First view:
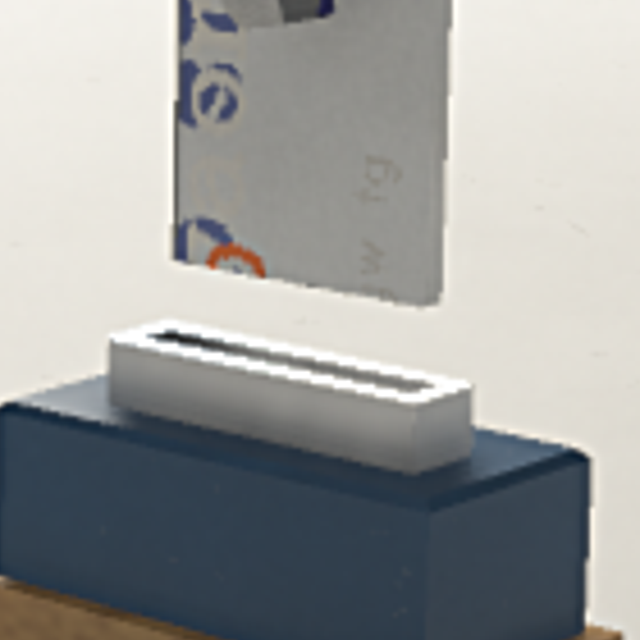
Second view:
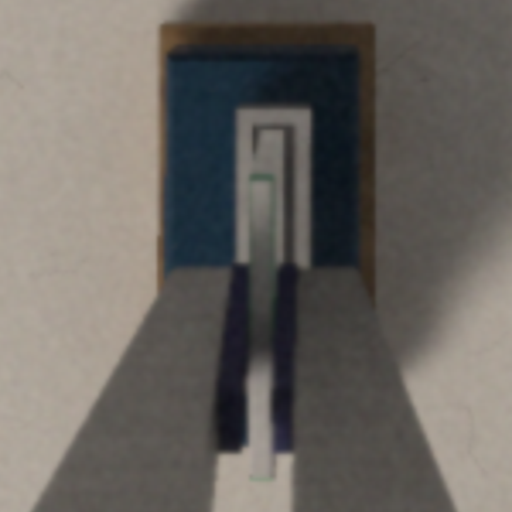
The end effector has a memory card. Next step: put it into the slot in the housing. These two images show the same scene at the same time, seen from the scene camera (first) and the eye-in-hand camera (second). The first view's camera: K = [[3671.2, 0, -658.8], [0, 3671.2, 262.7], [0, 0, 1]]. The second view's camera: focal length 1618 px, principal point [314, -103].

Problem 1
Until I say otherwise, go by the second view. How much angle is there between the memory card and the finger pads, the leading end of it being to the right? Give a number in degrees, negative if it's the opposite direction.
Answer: 0
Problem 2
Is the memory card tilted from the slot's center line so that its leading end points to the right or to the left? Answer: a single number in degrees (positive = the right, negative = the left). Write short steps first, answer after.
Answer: Leading end at [272, 250]
30 mm back along its center line: [262, 323]
If it were straight, that would be at [262, 323]
The difference has a component of 0.0 px to the right
At about 12.29 px/mm, that's 0.0 / 12.29 = 0.0 mm
Its back end leans asin(0.0 / 30) = 0° that way
Final answer: 0
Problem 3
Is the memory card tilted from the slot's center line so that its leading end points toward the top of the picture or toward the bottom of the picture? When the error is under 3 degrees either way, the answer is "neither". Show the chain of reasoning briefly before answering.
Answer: Leading end at [272, 250]
30 mm back along its center line: [262, 323]
If it were straight, that would be at [262, 323]
The difference has a component of 0.0 px toward the top of the picture
At about 12.35 px/mm, that's 0.0 / 12.35 = 0.0 mm
Its back end leans asin(0.0 / 30) = 0° that way
Final answer: neither
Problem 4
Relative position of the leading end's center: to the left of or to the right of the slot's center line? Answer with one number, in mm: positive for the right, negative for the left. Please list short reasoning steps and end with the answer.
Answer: Leading end at [272, 250], slot at [273, 251]
Gap along the axis ≈ 6.5 mm
Pushed straight in, it lands at [273, 237]
Its miss has a component of 0.2 px to the right
Scale that way ≈ 9.62 px/mm
Offset = 0.2 / 9.62 = 0.0 mm
Final answer: 0.0
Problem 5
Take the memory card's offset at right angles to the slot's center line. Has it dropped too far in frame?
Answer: No
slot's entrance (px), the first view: [285, 360]
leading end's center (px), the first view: [302, 282]
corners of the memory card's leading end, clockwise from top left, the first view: [171, 262], [188, 257], [441, 305], [425, 309]
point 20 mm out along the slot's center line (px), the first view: [292, 111]
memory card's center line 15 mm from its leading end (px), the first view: [307, 94]
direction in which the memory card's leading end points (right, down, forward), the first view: [0.03, 0.98, 0.22]
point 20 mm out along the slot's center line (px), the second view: [268, 295]
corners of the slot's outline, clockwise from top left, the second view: [252, 124], [294, 124], [294, 378], [252, 378]
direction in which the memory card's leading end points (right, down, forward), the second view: [0.00, 0.02, 1.00]
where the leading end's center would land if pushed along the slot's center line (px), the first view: [300, 363]
